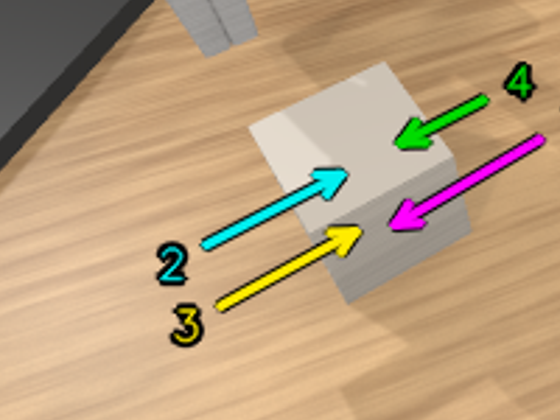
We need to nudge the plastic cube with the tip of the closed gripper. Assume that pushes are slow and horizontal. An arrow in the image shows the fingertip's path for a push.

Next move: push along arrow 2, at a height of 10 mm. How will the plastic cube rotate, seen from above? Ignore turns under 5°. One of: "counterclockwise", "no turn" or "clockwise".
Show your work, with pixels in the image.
The push goes from [205, 245] to [341, 174].
In the image, it goes mostly right.
The center of mass is at [366, 182]. Projected to the push's height, it's at [373, 200].
The push's line passes above the center of mass.
Pushing right, above the center of mass, turns it clockwise.
Answer: clockwise
